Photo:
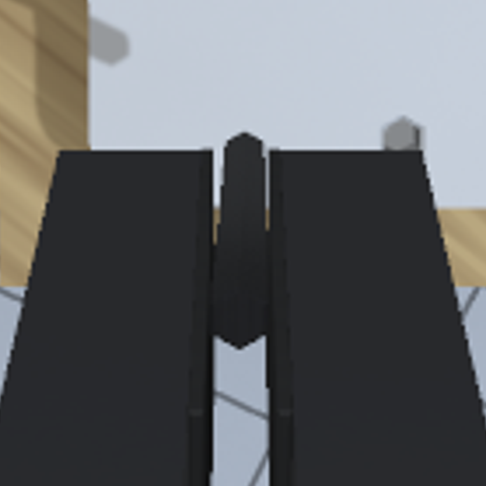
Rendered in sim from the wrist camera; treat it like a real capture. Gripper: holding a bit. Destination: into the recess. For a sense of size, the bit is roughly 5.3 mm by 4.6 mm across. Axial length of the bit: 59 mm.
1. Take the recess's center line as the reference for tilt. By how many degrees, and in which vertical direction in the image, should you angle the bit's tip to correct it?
2° down
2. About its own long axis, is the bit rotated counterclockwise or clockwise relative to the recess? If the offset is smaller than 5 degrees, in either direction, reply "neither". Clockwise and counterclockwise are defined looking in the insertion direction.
neither
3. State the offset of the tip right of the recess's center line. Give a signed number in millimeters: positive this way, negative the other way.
-21.2
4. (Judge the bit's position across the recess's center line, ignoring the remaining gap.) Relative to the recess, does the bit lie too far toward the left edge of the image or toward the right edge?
It lies too far toward the left edge.
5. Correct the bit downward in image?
Yes
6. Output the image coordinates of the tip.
(244, 152)
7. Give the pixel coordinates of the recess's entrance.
(402, 140)
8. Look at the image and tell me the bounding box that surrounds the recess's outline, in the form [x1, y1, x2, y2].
[383, 120, 420, 159]
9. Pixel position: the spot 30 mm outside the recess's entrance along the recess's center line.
(428, 187)
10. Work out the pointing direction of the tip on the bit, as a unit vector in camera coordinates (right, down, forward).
[0.01, -0.16, 0.99]
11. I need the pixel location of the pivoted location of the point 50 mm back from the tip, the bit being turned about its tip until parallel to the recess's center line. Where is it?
(246, 264)
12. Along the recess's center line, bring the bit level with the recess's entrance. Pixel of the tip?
(244, 115)
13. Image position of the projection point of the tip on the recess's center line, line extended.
(424, 180)
